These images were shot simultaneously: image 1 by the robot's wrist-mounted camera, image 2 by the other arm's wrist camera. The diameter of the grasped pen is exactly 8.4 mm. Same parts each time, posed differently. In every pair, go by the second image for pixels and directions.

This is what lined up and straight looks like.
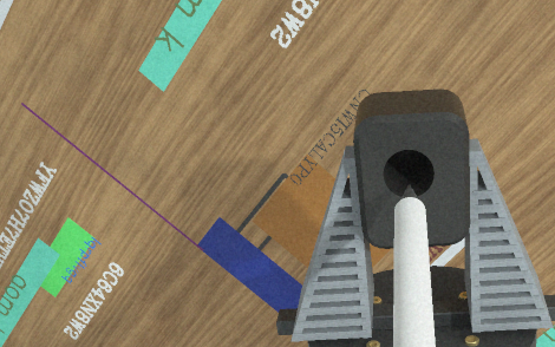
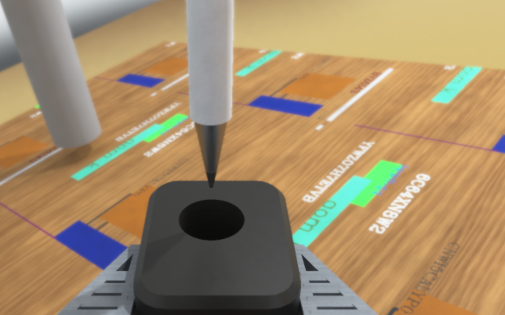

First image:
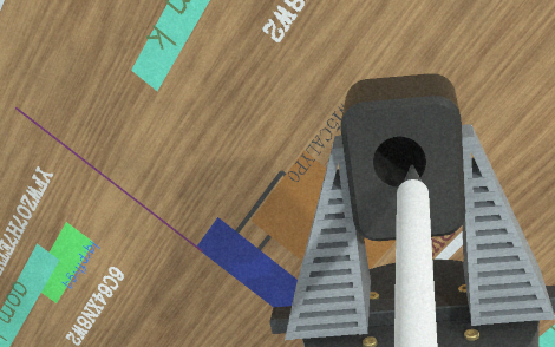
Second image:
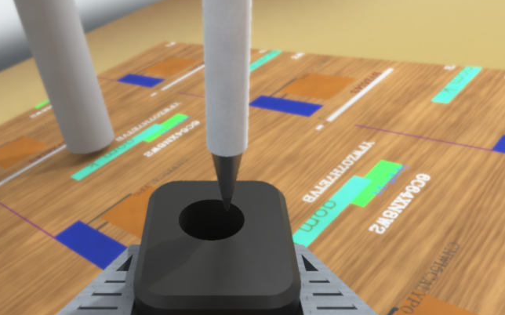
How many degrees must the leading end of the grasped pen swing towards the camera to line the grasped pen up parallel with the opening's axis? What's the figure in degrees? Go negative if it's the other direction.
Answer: +3.1

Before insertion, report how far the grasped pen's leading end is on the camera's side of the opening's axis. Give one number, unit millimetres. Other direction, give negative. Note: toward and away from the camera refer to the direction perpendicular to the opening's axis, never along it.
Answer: +0.3

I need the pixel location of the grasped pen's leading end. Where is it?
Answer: [227, 209]

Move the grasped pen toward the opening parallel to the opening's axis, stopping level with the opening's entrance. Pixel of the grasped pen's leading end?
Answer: [226, 219]

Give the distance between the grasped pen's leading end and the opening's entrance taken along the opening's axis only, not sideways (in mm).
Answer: 2.9 mm

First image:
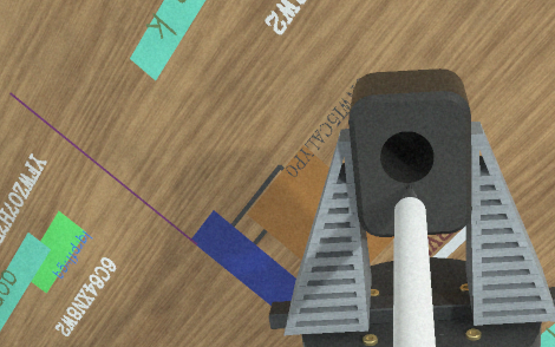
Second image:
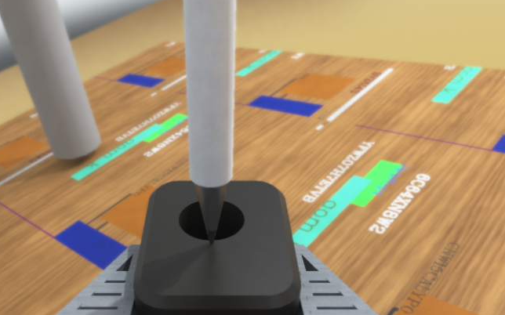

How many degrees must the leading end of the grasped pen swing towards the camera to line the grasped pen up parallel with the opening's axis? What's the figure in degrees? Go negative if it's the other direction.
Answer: 0.0

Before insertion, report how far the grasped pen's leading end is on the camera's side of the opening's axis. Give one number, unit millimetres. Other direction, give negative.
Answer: +8.5

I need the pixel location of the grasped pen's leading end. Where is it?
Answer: [211, 242]

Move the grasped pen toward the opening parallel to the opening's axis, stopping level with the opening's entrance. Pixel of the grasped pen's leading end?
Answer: [211, 243]

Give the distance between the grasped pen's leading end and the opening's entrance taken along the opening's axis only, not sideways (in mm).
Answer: 0.2 mm
